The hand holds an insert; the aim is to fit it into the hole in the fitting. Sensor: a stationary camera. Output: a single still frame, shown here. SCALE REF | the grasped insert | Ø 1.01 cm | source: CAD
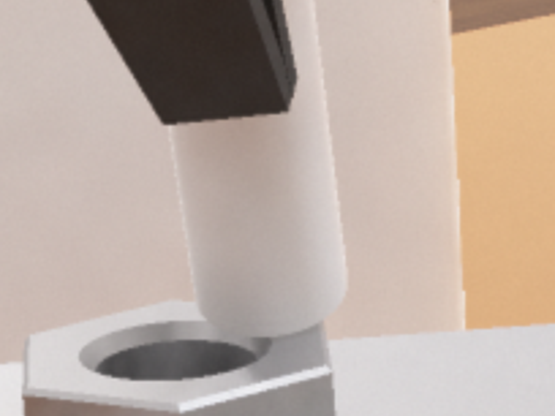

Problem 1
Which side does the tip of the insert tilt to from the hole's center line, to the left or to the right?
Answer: right

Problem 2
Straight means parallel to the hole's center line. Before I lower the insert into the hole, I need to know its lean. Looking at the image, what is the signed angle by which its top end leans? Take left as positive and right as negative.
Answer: 4°

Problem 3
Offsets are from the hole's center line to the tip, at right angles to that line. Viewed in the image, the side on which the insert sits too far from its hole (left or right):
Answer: Right

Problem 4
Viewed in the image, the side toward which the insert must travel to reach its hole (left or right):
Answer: Left

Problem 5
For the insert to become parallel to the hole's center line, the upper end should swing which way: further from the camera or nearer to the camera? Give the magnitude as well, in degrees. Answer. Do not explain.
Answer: 21° further

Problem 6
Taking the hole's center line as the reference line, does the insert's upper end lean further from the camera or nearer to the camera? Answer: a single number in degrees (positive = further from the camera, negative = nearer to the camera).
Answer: -21

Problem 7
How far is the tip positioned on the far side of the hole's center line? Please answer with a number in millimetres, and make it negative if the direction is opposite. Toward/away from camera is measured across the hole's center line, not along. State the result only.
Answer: 5.5

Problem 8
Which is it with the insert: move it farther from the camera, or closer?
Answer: Move it closer to the camera, 5.5 mm.

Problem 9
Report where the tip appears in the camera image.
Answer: (271, 288)

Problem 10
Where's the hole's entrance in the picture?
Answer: (174, 350)

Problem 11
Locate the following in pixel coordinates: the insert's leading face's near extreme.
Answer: (276, 336)

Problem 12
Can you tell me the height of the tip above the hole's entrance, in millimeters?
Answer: 2.0

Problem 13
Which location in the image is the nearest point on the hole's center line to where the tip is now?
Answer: (172, 320)

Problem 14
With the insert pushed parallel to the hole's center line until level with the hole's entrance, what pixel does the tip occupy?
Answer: (272, 317)

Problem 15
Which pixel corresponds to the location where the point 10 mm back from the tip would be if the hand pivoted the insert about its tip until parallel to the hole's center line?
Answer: (261, 141)

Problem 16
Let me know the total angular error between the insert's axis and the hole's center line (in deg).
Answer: 22
